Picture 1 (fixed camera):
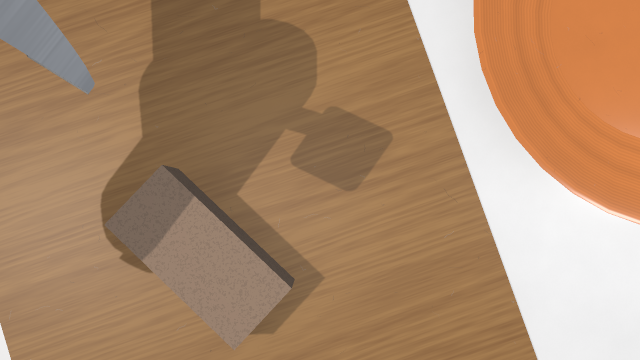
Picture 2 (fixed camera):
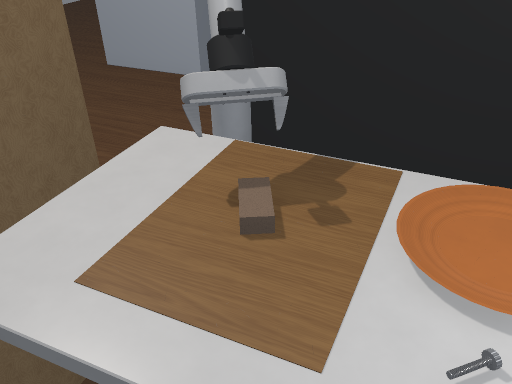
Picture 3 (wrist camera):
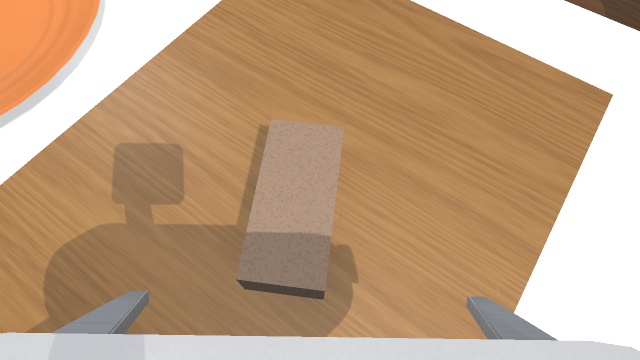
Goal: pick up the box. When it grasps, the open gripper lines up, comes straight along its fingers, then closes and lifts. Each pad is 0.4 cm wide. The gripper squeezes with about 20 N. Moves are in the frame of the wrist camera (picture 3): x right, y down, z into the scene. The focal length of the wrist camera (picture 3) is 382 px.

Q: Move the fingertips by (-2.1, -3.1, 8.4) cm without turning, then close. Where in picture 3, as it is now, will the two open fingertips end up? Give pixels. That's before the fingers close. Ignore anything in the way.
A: (178, 195) and (372, 198)

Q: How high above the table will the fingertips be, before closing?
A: 3.4 cm

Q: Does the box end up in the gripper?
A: No

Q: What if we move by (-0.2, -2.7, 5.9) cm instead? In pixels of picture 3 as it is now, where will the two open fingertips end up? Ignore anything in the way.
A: (197, 205) and (417, 209)

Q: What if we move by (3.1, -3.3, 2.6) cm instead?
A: (253, 195) and (518, 200)

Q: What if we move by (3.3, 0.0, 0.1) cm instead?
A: (247, 295) and (561, 299)

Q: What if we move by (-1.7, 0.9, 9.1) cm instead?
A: (190, 263) and (378, 266)

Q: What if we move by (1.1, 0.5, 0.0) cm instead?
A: (181, 310) and (498, 315)

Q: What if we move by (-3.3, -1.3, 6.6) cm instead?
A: (141, 231) and (353, 234)
